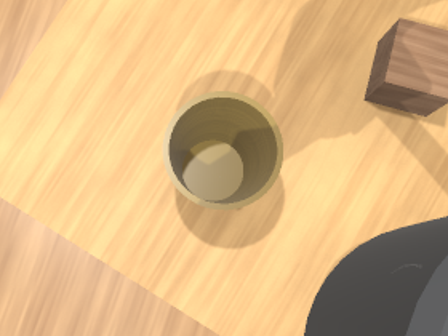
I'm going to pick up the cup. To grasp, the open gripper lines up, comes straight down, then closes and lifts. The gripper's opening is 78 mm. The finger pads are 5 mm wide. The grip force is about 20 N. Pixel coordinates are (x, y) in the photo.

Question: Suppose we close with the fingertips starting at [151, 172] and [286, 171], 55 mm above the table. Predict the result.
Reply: It's held firmly, and lifts cleanly.
